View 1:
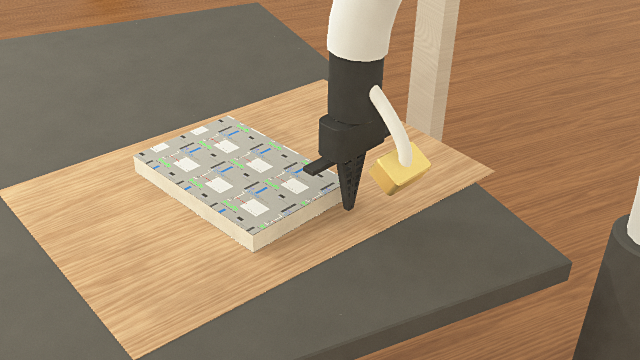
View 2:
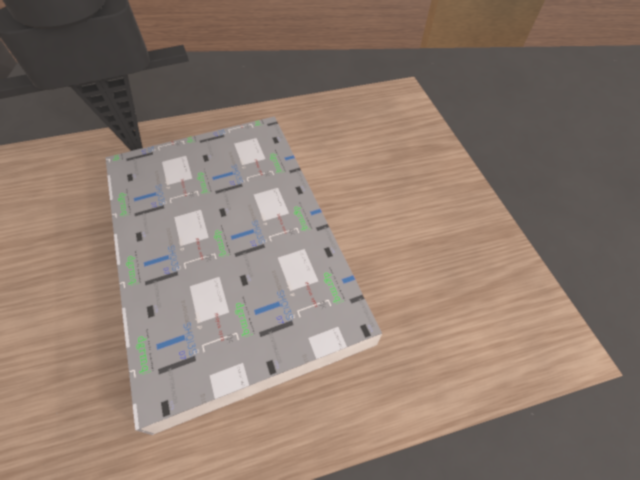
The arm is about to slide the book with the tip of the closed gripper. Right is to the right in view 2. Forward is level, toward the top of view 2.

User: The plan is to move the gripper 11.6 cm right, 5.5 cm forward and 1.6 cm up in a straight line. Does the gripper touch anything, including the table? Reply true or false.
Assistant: false
